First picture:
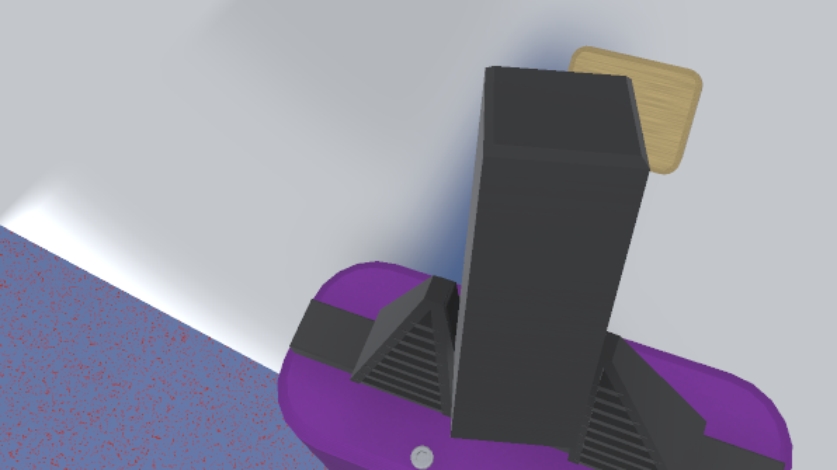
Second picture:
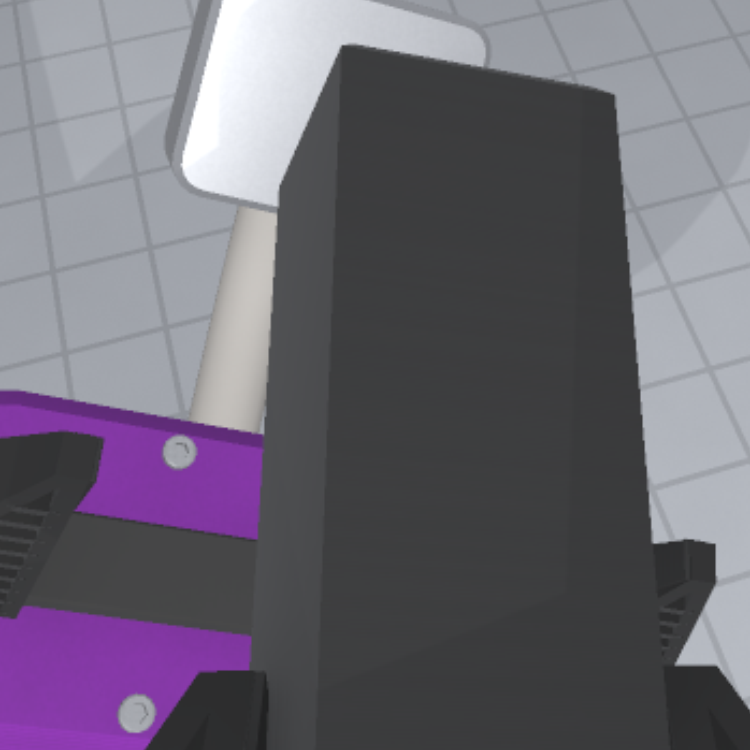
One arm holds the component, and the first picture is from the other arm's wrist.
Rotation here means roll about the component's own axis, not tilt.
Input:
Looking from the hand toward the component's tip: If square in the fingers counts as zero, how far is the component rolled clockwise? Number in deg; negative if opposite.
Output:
18.5

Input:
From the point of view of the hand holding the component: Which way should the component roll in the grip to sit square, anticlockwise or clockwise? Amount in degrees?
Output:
18.5° anticlockwise
